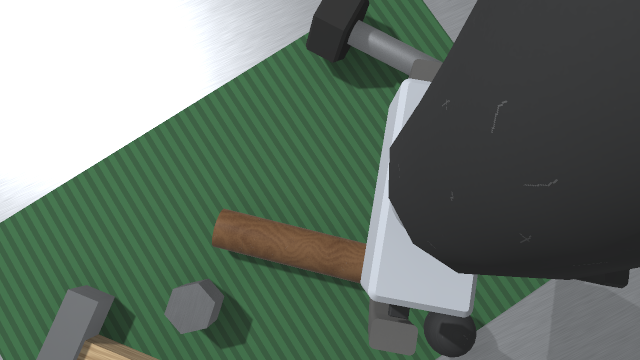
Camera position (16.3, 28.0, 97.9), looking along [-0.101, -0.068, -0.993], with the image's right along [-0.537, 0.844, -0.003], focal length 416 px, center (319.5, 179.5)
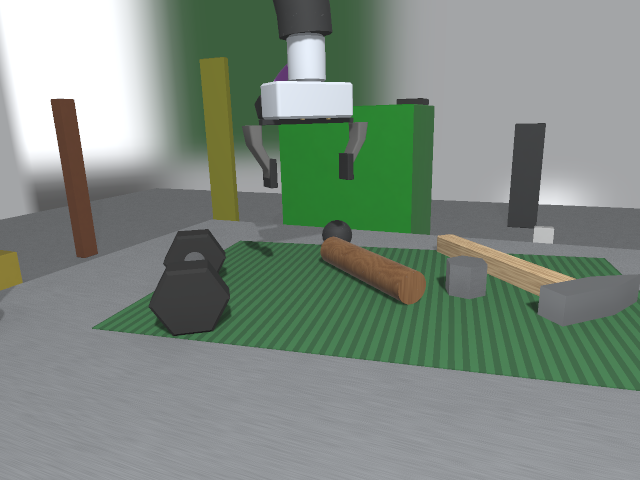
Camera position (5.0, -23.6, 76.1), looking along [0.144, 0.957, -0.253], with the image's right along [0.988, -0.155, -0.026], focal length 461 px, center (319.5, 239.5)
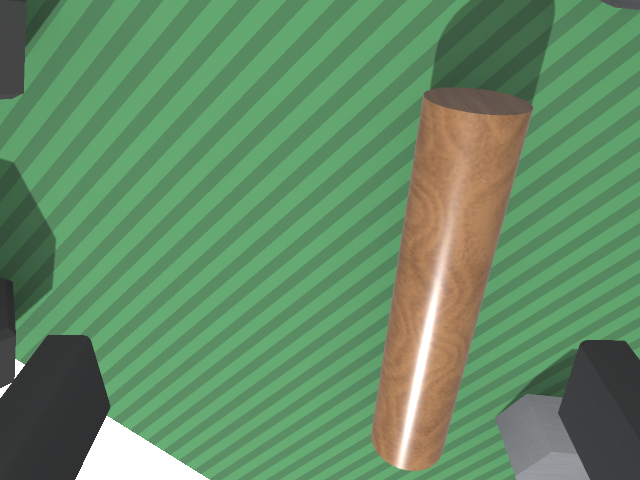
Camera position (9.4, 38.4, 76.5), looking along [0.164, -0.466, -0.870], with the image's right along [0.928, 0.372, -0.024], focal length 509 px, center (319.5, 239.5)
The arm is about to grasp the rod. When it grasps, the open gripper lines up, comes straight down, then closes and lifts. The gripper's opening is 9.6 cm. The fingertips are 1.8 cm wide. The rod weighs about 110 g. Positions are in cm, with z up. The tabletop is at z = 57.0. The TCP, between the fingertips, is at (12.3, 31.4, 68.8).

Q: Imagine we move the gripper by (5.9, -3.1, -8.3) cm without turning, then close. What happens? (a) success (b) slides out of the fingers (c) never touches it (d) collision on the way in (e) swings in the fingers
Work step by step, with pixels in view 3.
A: Open fingertips: (320, 319) and (564, 321)
Their height above the table: 3.5 cm
Way in: clear.
The fingers overlap it by 0.2 cm from their tips.
They meet a corner or a slope.
That's too steep for friction to hold.
Answer: b

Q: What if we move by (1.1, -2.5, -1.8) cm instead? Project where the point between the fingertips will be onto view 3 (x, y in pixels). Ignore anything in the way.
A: (335, 404)

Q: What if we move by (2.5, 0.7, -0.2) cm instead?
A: (452, 379)
